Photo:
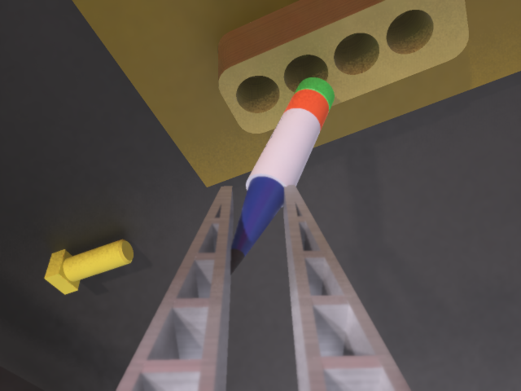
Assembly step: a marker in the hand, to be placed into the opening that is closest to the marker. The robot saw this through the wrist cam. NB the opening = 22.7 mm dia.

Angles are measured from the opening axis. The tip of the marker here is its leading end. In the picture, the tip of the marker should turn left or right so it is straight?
left
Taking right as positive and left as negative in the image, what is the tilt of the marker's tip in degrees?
24.0°
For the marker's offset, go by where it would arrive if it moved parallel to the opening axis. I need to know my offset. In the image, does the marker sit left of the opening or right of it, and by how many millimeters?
Right of it, 2.5 mm
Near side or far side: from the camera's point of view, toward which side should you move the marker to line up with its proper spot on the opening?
Near side
